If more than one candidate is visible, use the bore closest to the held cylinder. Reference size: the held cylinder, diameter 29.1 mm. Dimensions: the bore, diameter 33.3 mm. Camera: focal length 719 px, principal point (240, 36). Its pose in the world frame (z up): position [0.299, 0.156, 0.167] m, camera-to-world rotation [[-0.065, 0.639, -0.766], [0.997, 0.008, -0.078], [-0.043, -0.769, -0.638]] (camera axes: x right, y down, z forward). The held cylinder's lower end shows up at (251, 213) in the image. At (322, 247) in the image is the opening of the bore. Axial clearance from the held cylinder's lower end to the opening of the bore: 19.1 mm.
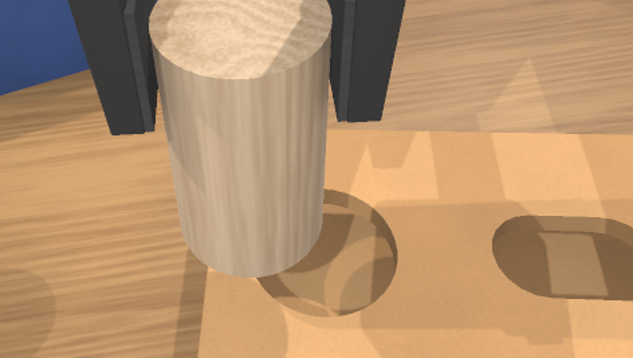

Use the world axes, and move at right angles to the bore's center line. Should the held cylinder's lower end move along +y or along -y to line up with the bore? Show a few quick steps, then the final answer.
Move right ≈ 15.2 mm, along [-0.01, 1.00, 0.00]
Move to the far side ≈ 5.2 mm, along [-1.00, -0.01, 0.00]
y: 15.2 × 1.0 + 5.2 × -0.01 = 15.1 mm
=> +y
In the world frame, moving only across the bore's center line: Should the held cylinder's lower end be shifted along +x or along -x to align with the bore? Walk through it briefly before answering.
Move right ≈ 15.2 mm, along [-0.01, 1.00, 0.00]
Move to the far side ≈ 5.2 mm, along [-1.00, -0.01, 0.00]
x: 15.2 × -0.01 + 5.2 × -1.0 = -5.4 mm
=> -x
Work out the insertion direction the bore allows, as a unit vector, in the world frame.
[0.00, 0.00, -1.00]
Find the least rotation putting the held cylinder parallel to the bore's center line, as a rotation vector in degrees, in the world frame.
[0, 0, 0]
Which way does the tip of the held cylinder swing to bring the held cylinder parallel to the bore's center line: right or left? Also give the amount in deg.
0 degrees
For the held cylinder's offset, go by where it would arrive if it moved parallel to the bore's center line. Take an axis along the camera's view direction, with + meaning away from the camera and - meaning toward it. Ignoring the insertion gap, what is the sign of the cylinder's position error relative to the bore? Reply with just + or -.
-
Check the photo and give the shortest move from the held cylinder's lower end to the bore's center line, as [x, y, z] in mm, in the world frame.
[-5.4, 15.2, 0.0]
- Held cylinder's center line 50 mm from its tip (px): (240, 22)
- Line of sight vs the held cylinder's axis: 37 degrees
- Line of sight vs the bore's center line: 34 degrees
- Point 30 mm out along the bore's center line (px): (326, 160)
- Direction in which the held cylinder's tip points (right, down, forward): [0.04, 0.77, 0.64]
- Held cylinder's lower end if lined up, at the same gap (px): (325, 194)
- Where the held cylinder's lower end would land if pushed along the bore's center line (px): (254, 266)
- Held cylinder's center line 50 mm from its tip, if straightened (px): (240, 22)
